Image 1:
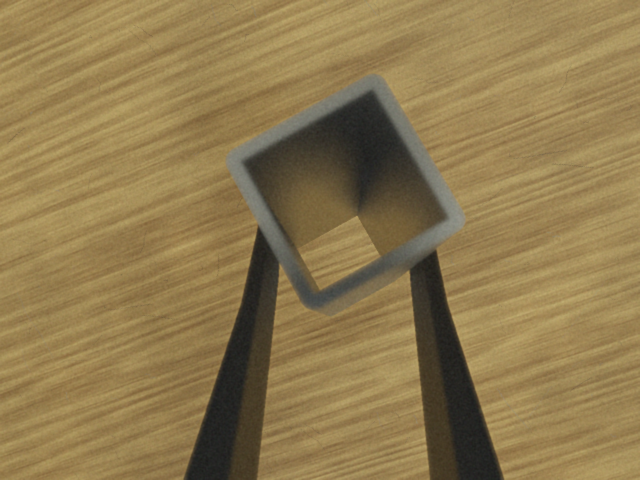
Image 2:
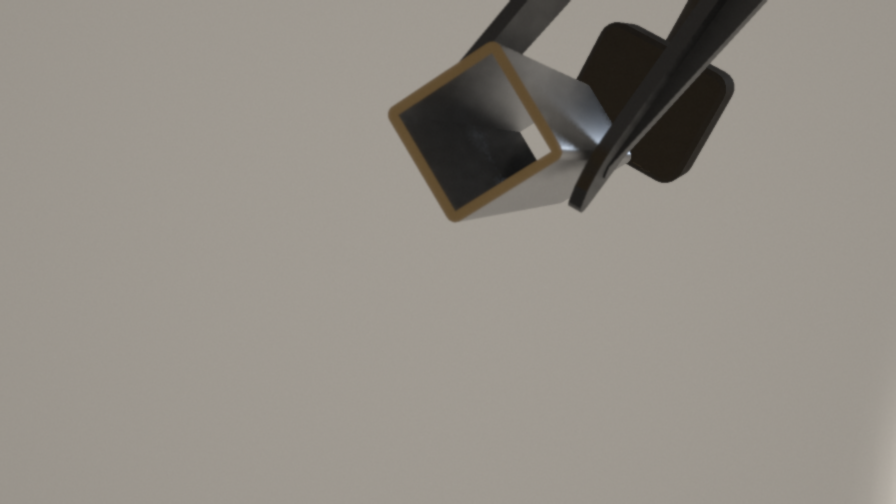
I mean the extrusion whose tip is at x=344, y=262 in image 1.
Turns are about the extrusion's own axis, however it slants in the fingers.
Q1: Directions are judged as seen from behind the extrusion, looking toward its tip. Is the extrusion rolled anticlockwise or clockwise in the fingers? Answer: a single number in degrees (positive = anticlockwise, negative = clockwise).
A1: 30
